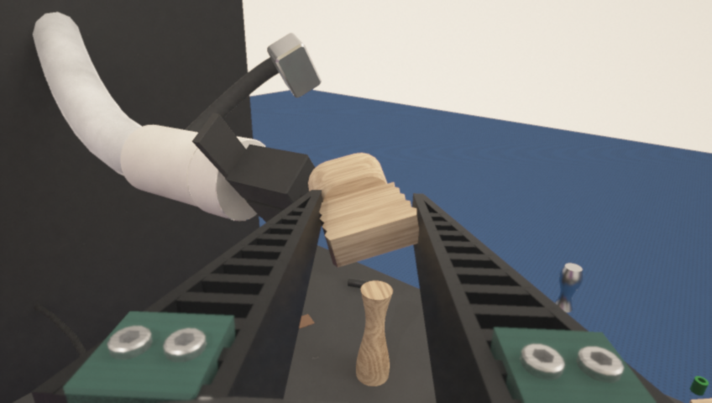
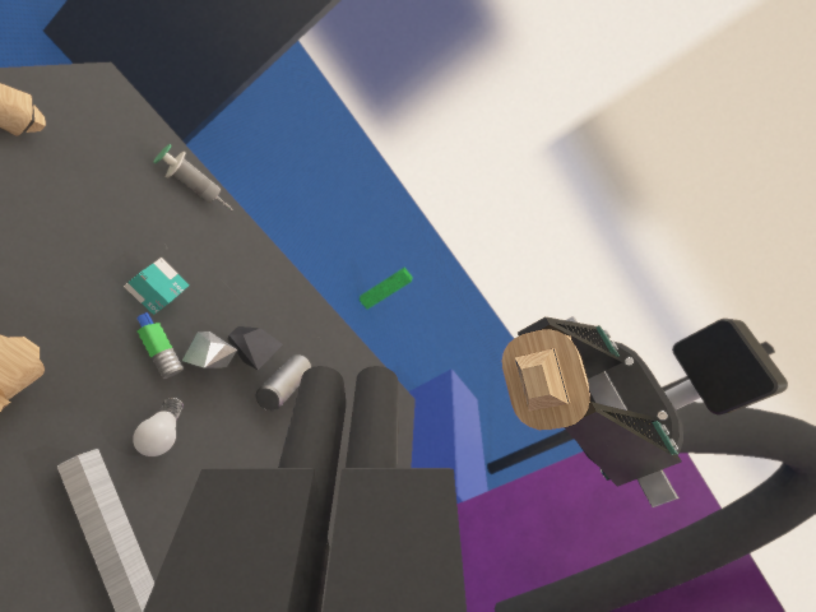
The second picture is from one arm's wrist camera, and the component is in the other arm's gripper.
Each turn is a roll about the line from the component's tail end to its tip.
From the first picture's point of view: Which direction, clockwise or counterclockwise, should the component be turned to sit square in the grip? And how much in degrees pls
14° clockwise
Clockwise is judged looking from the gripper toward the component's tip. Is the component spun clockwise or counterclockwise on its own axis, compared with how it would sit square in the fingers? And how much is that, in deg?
14° counterclockwise
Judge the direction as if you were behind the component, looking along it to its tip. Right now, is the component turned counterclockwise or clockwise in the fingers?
counterclockwise
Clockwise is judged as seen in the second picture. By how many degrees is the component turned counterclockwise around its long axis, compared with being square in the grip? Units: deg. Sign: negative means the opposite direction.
-14
